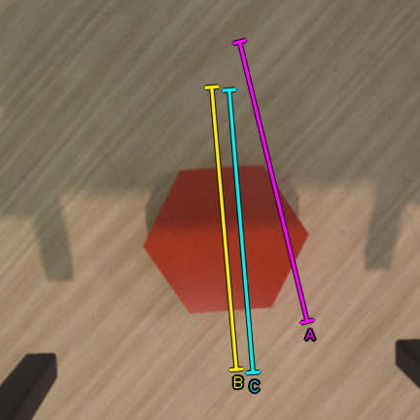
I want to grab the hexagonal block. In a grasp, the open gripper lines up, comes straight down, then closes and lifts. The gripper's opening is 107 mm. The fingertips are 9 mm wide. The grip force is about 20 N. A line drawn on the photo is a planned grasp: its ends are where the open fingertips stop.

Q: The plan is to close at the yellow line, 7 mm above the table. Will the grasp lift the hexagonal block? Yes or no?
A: Yes
